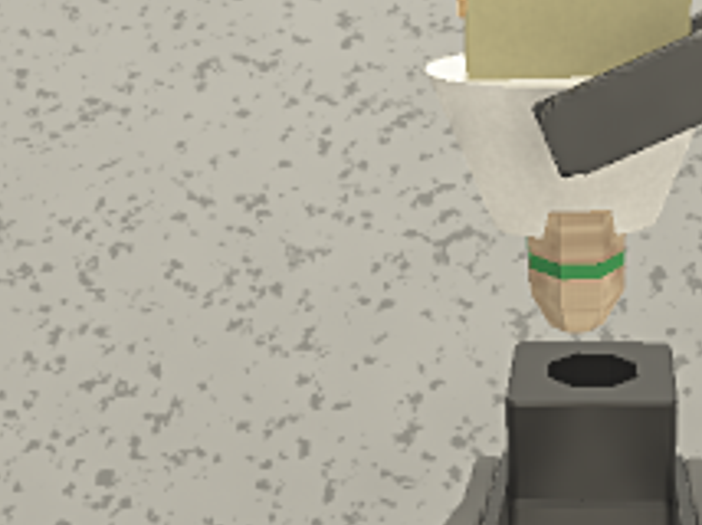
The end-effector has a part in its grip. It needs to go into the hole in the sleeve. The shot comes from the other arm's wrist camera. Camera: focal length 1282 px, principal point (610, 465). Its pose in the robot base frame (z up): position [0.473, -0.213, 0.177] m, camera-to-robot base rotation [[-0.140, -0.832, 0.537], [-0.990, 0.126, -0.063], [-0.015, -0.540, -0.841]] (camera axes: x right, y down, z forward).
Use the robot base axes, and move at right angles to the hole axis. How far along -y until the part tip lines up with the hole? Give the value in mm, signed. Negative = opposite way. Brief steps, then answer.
Move right ≈ 1.9 mm, along [-0.13, -0.99, -0.03]
Move farther from the camera ≈ 11.4 mm, along [0.85, -0.10, -0.51]
y: 1.9 × -0.99 + 11.4 × -0.1 = -3.0 mm
Final answer: 3.0
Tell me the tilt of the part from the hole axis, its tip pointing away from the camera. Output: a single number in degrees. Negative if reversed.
9
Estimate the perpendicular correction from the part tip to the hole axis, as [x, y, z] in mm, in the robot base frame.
[9.5, -2.9, -5.9]
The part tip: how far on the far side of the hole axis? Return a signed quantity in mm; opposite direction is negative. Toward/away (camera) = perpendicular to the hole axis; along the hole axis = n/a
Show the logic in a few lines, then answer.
Tip at (575, 319), hole at (592, 370)
Gap along the axis ≈ 10.5 mm
Pushed straight in, it lands at (575, 409)
Its miss has a component of 39.7 px closer to the camera
Scale that way ≈ 3.49 px/mm
Offset = 39.7 / 3.49 = 11.4 mm
Final answer: -11.4
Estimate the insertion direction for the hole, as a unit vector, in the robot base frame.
[-0.50, 0.10, -0.86]
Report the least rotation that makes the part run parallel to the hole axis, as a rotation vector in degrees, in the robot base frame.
[1, 9, 0]
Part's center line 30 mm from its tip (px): (576, 31)
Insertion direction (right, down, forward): [-0.01, 0.89, 0.45]
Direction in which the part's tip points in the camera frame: [-0.02, 0.81, 0.58]
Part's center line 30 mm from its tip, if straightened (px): (575, 20)
